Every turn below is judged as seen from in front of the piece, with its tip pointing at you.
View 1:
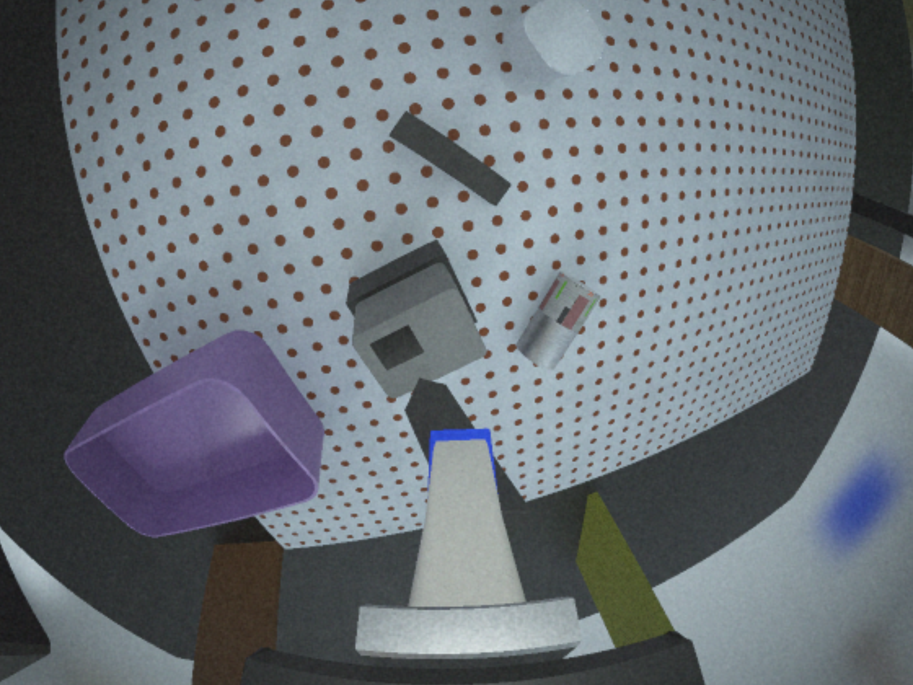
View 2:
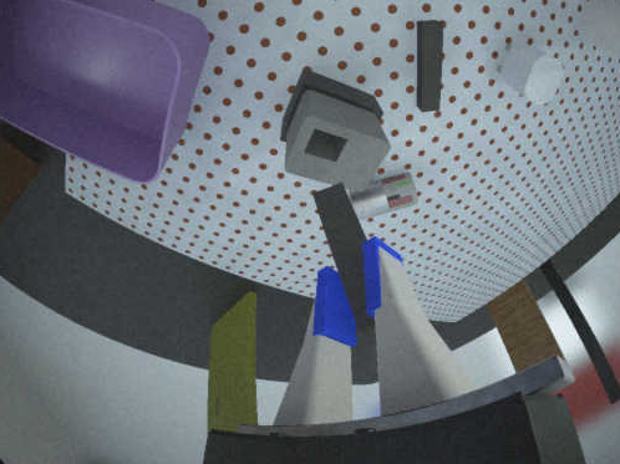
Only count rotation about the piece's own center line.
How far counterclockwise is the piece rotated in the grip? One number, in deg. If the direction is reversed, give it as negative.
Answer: 31
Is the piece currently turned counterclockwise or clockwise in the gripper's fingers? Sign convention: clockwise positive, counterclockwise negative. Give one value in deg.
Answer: -31
